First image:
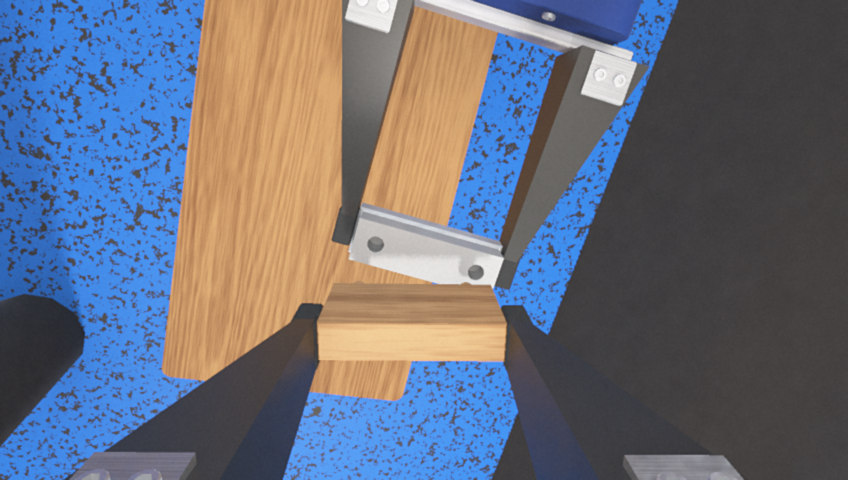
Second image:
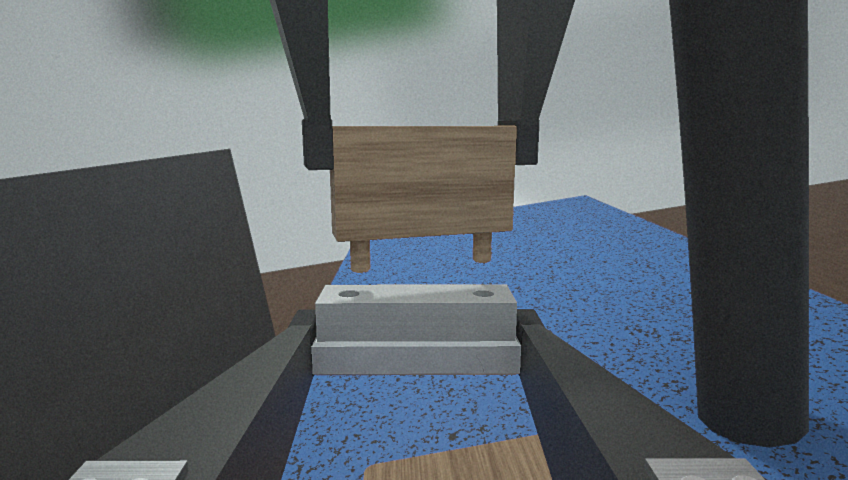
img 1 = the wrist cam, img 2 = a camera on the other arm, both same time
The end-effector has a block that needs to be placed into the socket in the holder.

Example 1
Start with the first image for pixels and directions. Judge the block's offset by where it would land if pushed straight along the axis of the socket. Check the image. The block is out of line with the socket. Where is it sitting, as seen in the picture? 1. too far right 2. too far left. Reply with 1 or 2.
2
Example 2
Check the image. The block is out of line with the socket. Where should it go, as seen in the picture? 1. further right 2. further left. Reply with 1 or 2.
1
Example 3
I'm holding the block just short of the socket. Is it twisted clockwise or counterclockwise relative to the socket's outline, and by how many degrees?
Counterclockwise, 16 degrees.
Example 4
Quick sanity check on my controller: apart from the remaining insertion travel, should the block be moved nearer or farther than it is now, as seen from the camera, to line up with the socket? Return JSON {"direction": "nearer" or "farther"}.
{"direction": "nearer"}
